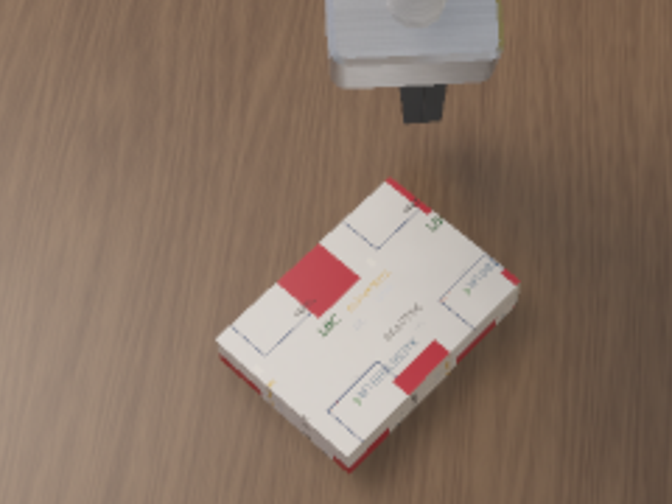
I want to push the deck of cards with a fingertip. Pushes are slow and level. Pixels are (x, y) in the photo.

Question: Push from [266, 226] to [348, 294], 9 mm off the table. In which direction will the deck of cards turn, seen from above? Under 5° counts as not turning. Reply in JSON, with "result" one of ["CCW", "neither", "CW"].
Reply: {"result": "neither"}
